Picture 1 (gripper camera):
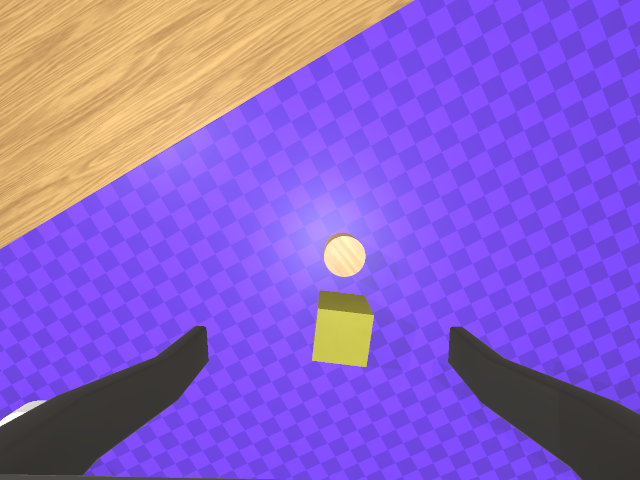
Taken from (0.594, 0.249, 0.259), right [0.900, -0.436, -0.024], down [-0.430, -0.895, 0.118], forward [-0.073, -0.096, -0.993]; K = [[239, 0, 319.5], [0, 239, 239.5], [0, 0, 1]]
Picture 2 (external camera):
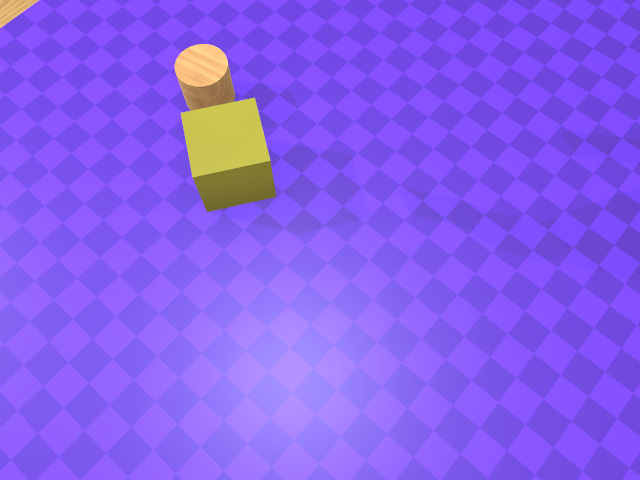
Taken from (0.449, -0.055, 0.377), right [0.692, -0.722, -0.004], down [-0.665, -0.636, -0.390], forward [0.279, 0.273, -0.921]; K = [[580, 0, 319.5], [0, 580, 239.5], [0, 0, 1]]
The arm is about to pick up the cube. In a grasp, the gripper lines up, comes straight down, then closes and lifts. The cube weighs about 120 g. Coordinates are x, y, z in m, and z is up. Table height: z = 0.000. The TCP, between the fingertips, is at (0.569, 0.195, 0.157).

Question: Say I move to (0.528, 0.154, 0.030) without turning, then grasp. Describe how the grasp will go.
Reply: A finger hits the cube on the way in.

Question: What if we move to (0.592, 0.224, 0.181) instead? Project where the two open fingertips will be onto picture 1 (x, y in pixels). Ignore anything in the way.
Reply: (191, 284) and (516, 283)

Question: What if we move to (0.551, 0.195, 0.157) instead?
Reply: (173, 360) and (410, 361)
